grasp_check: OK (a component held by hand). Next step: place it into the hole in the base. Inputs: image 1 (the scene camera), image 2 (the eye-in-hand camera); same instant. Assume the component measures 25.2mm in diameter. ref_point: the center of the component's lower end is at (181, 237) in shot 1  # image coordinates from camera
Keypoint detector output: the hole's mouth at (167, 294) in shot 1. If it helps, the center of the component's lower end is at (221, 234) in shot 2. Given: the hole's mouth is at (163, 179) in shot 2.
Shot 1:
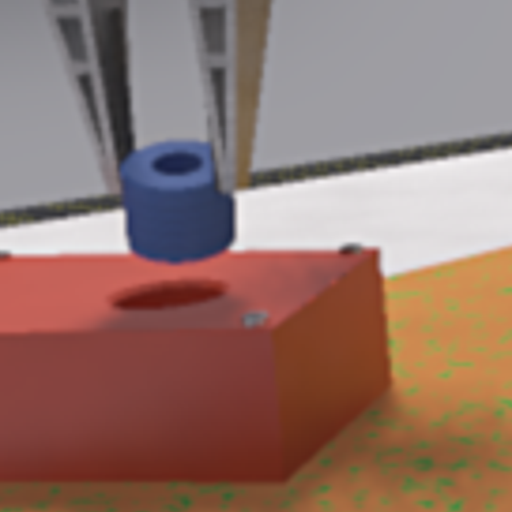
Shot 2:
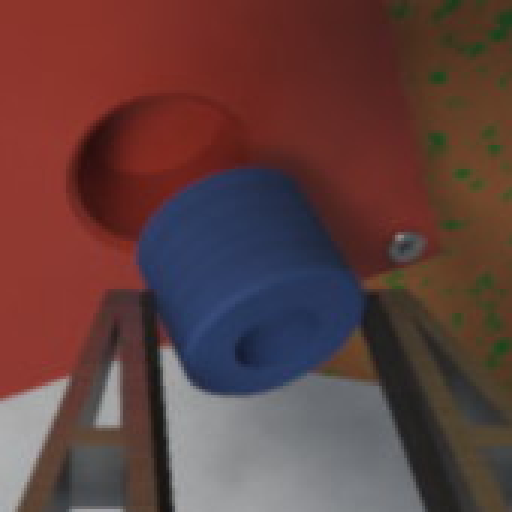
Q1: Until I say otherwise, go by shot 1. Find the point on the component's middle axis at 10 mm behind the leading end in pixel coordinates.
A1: (179, 198)
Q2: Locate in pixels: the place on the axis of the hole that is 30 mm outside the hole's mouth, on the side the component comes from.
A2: (155, 165)
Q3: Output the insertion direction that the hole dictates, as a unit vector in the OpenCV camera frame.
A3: [0.08, 0.99, 0.13]
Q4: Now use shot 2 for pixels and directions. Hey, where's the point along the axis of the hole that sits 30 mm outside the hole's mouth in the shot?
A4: (193, 311)
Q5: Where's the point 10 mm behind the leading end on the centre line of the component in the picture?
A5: (250, 288)
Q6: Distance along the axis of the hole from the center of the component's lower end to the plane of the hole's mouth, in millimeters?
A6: 13.9 mm
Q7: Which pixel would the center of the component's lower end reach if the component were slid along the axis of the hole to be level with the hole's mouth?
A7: (205, 179)
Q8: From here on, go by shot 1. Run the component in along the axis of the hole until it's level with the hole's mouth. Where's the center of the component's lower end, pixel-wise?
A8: (187, 296)
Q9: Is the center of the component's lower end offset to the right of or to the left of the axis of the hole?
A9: Right
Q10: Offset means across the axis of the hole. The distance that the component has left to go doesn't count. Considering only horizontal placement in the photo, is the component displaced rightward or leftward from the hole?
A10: It's displaced rightward.
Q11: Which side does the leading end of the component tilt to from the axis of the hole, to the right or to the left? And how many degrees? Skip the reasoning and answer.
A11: 2° left
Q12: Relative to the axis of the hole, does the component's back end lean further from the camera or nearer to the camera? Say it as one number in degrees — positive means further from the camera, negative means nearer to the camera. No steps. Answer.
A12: -17
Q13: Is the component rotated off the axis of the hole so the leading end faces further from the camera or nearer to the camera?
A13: Further
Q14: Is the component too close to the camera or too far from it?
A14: Too close
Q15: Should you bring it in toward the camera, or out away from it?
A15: Out away from it
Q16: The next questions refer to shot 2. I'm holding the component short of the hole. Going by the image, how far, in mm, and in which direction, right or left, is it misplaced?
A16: 6.0 mm, right
